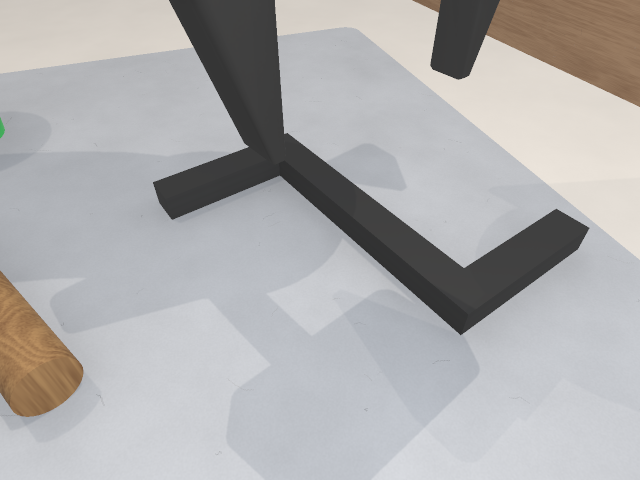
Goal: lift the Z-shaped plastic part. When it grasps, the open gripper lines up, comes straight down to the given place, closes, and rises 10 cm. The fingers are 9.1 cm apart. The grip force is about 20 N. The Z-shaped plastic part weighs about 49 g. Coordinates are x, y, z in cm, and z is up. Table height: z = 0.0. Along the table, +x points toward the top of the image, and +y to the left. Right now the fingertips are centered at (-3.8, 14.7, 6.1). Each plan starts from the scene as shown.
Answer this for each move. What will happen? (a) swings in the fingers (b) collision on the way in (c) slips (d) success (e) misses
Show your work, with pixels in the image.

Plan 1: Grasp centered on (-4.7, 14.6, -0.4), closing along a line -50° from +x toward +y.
Open fingertips: (283, 294) and (427, 205)
Their height above the table: -0.4 cm
Way in: a finger hits the table at (442, 204).
Answer: b

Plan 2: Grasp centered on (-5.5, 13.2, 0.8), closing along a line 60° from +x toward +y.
Open fingertips: (308, 205) and (504, 278)
Their height above the table: 0.8 cm
Way in: a finger hits the Z-shaped plastic part at (513, 259).
Answer: b

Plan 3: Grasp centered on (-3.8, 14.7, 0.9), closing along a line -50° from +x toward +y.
Open fingertips: (281, 259) and (425, 174)
Their height above the table: 0.9 cm
Way in: clear.
The fingers overlap it by 0.4 cm from their tips.
Width at the pads: 1.6 cm
Once gripped, the pads press on it head-on.
Weight: about 49 g
Center of mass: (357, 214), 0.2 cm horizontally from the middle of where it's gripped
The pads can hold that.
Answer: d

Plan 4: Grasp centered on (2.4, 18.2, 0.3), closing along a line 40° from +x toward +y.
Open fingertips: (247, 119) and (344, 187)
Their height above the table: 0.3 cm
Way in: a finger hits the Z-shaped plastic part at (335, 176).
Answer: b

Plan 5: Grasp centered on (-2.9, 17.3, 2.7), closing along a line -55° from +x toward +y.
Open fingertips: (209, 205) and (380, 137)
Their height above the table: 2.7 cm
Way in: clear.
Between the pads: nothing. They close 1.4 cm short of it.
Answer: e
